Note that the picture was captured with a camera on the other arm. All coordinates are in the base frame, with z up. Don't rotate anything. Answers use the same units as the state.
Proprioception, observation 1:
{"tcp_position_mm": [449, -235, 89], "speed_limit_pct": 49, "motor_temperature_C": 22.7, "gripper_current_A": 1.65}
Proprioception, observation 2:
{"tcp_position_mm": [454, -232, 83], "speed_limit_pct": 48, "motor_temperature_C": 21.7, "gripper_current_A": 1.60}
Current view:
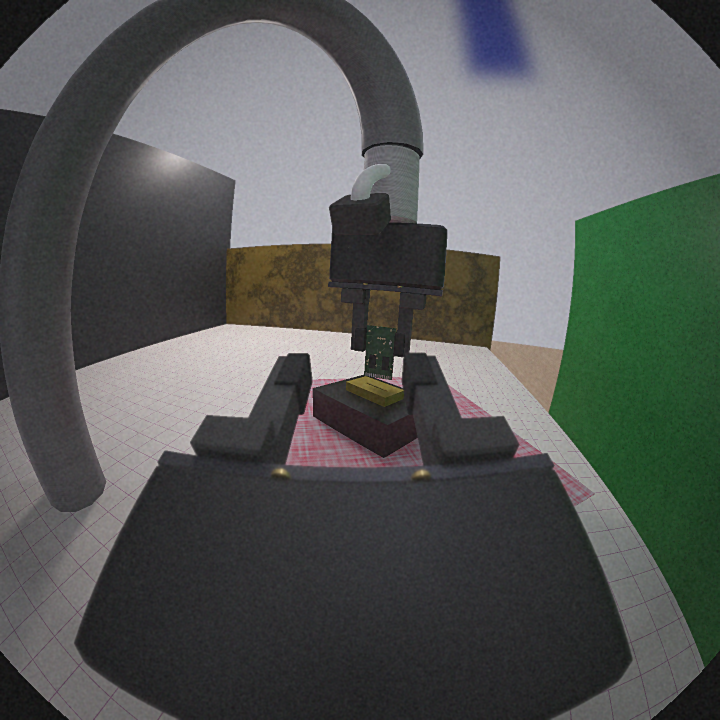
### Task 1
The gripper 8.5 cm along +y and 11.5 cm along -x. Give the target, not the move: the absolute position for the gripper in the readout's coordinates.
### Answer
[339, -147, 83]
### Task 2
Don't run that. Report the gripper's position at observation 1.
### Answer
[449, -235, 89]
